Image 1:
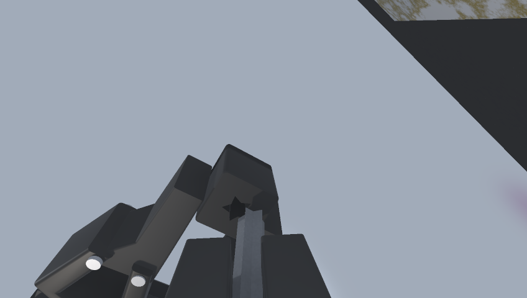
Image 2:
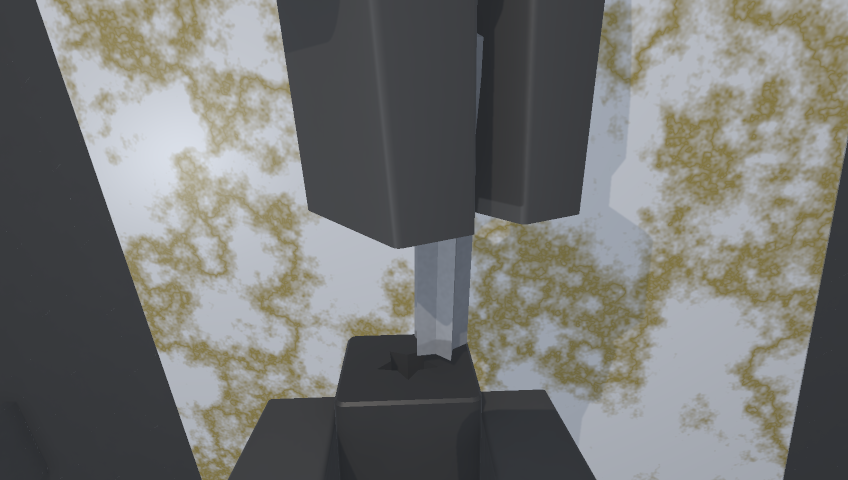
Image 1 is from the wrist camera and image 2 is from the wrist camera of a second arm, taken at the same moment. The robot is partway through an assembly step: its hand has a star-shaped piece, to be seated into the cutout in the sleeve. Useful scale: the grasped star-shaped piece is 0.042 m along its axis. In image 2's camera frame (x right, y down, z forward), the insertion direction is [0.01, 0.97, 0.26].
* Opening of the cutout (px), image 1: (236, 209)
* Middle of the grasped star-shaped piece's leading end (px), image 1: (252, 216)
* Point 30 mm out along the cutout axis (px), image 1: (235, 285)
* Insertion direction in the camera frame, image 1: [-0.07, -0.35, 0.93]
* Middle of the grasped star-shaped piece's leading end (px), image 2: (438, 346)
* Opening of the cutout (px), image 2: (407, 363)
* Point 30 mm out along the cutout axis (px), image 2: (402, 153)
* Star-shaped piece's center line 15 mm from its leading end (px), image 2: (441, 253)
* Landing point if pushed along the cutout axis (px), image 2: (438, 358)
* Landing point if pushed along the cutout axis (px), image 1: (251, 212)

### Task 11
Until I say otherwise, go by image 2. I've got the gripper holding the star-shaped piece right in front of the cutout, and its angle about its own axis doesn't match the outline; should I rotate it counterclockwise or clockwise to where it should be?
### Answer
Rotate it 21° clockwise.

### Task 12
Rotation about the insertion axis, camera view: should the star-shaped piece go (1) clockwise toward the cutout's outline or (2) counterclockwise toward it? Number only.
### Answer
1

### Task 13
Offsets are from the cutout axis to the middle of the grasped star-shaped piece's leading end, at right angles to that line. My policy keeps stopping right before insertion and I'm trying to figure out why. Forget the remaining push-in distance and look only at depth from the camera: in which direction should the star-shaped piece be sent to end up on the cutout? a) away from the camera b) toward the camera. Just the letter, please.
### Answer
b

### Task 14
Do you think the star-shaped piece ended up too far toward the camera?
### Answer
No

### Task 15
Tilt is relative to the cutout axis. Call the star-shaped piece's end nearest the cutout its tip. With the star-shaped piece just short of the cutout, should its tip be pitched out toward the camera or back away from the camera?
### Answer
Out toward the camera

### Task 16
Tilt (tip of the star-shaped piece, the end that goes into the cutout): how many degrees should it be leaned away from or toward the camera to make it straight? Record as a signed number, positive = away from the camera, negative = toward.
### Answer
-8°

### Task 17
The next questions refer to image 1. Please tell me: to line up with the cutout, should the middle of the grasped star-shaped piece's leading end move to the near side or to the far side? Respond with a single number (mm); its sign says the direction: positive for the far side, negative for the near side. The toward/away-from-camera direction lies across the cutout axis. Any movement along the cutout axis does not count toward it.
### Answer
-1

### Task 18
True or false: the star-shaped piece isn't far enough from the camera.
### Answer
False
